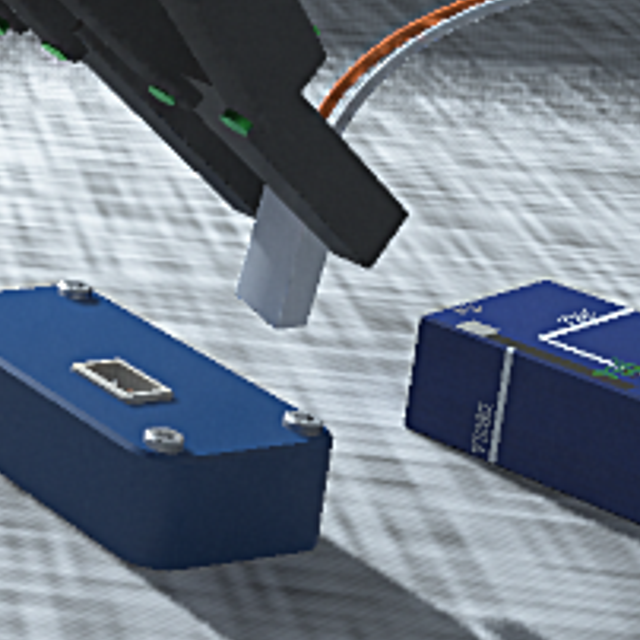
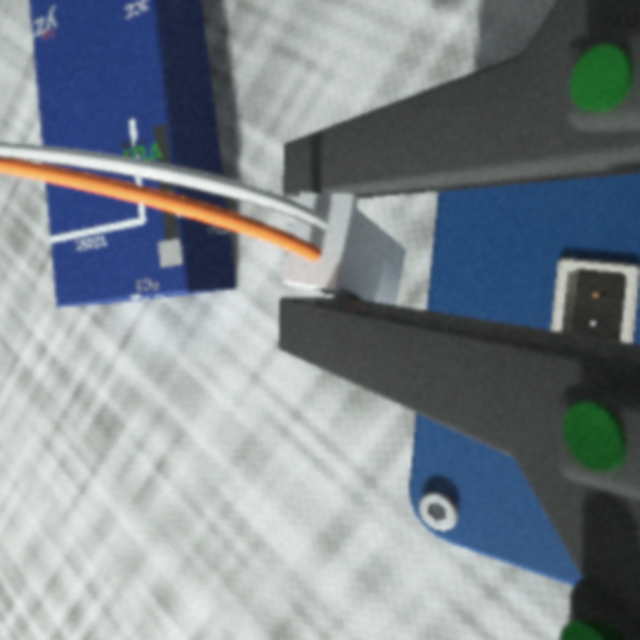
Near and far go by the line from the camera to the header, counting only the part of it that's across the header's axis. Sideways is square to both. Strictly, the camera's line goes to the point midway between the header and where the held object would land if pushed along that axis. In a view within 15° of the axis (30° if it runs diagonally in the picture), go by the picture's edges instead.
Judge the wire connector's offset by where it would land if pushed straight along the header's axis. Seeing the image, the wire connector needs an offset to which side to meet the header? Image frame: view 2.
The right
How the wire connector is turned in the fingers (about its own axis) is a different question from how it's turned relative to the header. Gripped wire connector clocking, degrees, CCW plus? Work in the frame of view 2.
-6°
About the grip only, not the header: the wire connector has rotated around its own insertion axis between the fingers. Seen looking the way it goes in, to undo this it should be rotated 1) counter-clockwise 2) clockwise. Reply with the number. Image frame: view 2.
1
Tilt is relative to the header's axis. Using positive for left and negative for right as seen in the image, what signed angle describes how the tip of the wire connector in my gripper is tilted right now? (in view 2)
3°
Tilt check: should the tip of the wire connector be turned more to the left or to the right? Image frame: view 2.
right
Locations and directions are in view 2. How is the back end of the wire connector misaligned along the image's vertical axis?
Tilted up
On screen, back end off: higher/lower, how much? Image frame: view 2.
Higher, 12°
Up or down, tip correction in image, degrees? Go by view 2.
Up 12°
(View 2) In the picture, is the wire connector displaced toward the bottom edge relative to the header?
No
